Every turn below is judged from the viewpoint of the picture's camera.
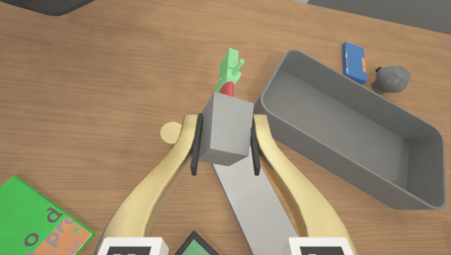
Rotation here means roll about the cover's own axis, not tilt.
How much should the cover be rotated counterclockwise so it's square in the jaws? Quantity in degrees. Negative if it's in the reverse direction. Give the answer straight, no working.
22
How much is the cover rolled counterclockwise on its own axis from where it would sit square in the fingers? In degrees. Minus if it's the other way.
-22
